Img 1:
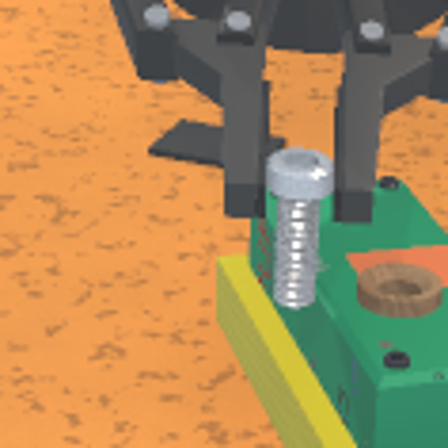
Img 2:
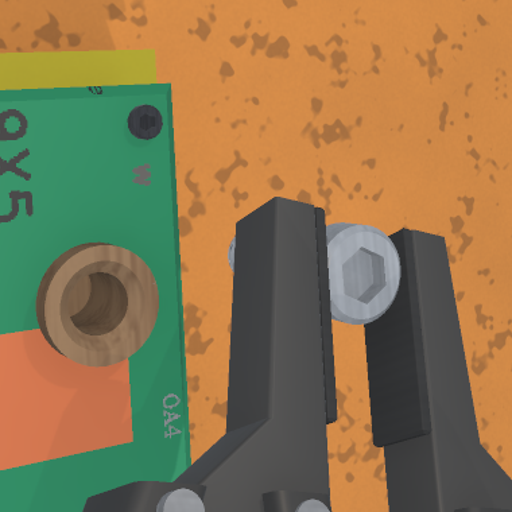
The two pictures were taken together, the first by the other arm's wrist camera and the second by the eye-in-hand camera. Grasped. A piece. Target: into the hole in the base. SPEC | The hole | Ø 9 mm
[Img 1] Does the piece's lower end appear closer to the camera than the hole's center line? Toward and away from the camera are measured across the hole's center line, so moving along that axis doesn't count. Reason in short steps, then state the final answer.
Img 1: leading end at (294, 298), hole at (400, 281)
Img 2: leading end at (250, 254), hole at (103, 306)
Let g be the gap along the axis, d the offset away from img 1's camera, and s the offset to the right in img 1
s ≈ -20.3 mm
In img 1 it looks -4.5 mm out along the axis: 0.89 g + 0.45 d + 0.01 s = -4.5
In img 2 it looks -15.4 mm across the axis (down is positive): 0.98 d + 0.18 s = -15.4
Solving: g = 1.2 mm, d = -12.0 mm
So: Yes
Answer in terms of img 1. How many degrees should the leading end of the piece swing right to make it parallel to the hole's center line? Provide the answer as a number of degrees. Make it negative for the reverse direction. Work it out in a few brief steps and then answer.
Leading end at (294, 298)
20 mm back along its center line: (298, 203)
If it were straight, that would be at (297, 202)
The difference has a component of 1.7 px right
At about 5.47 px/mm, that's 1.7 / 5.47 = 0.3 mm
Its back end leans asin(0.3 / 20) = 1° that way, so its leading end points left
So: +1
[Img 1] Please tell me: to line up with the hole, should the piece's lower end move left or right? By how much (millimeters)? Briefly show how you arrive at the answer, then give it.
Leading end at (294, 298), hole at (400, 281)
Gap along the axis ≈ 1.2 mm
Pushed straight in, it lands at (294, 304)
Its miss has a component of 104.9 px left
Scale that way ≈ 5.16 px/mm
Offset = 104.9 / 5.16 = 20.3 mm
So: Right, 20.3 mm
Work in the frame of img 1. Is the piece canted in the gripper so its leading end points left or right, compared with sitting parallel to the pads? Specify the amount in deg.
0°
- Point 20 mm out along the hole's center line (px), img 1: (406, 189)
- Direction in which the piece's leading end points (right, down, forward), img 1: [-0.14, 0.87, 0.48]
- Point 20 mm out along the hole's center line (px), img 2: (163, 331)
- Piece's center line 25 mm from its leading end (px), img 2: (346, 272)
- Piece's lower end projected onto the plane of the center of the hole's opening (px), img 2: (245, 253)
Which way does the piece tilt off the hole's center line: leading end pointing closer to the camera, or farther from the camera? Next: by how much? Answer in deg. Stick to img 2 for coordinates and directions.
Farther, 1°
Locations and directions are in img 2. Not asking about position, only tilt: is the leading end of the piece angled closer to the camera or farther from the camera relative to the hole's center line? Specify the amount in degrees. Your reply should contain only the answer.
Farther, 1°
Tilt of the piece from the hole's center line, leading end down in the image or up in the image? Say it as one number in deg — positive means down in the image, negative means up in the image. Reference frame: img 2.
+1
